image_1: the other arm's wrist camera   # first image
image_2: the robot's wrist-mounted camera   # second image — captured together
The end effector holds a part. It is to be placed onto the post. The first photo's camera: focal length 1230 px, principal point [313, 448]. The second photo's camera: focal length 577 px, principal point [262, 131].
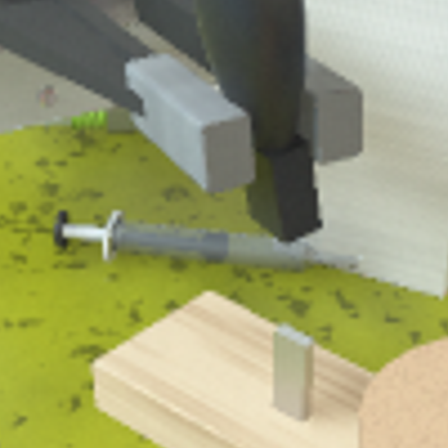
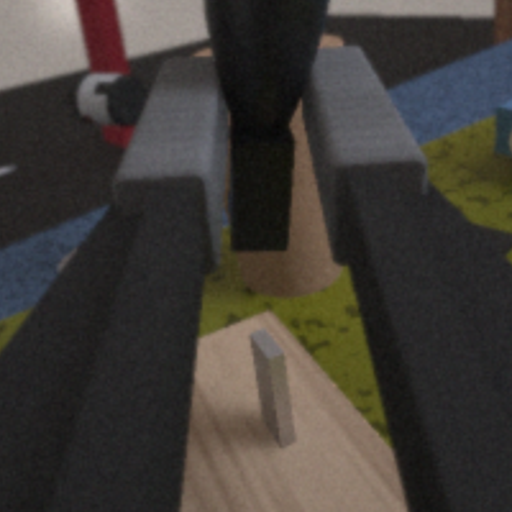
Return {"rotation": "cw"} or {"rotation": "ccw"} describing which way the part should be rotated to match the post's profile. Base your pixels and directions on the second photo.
{"rotation": "ccw"}
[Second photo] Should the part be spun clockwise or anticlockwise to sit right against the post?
anticlockwise
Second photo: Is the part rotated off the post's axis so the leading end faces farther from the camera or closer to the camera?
Farther
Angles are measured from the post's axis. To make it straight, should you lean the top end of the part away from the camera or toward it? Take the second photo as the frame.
away
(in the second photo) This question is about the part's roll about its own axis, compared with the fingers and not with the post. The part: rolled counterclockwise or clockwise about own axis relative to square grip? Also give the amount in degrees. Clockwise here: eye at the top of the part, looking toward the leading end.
4.2° counterclockwise
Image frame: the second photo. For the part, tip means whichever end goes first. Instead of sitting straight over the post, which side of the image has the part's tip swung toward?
Left
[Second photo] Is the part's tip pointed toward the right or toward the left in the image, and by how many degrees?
Toward the left, 8.9°
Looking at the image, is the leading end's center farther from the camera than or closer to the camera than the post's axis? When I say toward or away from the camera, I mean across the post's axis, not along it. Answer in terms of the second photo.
Closer
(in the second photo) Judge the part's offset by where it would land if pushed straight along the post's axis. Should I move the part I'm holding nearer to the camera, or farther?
I should move it farther.
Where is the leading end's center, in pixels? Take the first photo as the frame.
[286, 223]
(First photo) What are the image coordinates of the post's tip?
[294, 335]
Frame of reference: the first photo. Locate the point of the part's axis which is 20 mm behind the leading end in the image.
[271, 134]
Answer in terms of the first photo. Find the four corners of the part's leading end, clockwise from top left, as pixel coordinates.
[248, 217], [287, 201], [324, 229], [284, 246]
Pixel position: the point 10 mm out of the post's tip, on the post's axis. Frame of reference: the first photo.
[296, 296]
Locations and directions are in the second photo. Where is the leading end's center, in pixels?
[256, 228]
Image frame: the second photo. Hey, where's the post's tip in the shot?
[266, 342]
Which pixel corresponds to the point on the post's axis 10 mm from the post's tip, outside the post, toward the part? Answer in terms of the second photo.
[260, 298]
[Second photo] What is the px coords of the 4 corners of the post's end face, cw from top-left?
[249, 333], [264, 327], [284, 352], [268, 359]
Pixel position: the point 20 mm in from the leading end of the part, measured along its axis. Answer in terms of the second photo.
[260, 120]
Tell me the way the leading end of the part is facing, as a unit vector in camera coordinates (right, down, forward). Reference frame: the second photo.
[-0.04, 0.92, 0.38]
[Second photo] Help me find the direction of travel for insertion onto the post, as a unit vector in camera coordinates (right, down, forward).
[0.12, 0.94, 0.32]
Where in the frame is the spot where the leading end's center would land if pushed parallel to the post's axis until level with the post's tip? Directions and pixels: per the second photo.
[273, 353]
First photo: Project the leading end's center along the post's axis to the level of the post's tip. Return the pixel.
[282, 328]
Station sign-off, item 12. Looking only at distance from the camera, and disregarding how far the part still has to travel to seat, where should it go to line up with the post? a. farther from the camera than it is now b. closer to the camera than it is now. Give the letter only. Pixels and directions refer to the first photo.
b
